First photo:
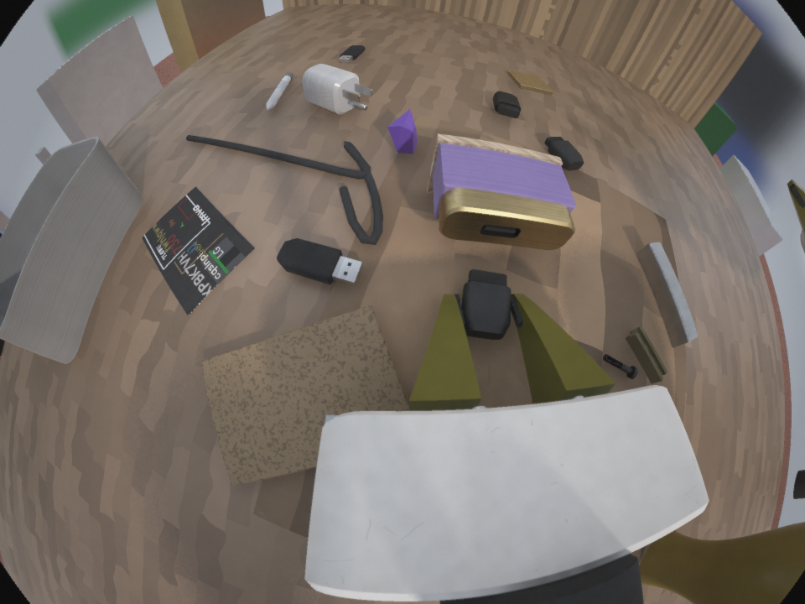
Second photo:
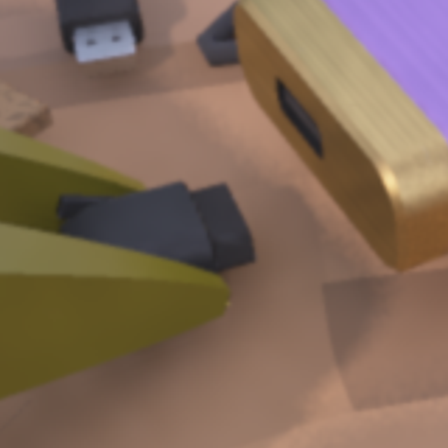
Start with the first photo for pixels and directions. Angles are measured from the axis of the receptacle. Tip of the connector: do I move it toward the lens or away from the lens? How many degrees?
Toward the lens, 2.9°
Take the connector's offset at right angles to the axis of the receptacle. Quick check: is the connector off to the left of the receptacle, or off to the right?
It's off to the left.
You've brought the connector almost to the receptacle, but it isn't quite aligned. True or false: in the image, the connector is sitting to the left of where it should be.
True
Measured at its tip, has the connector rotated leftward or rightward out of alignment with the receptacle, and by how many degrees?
Rightward, 6.9°
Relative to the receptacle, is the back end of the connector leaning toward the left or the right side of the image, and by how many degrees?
Toward the left side, 6.9 degrees
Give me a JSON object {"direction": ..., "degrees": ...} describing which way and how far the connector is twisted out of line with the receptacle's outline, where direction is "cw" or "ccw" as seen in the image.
{"direction": "ccw", "degrees": 5.1}
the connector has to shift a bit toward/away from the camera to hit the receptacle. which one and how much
toward, 18 mm
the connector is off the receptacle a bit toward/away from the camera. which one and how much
away, 18 mm
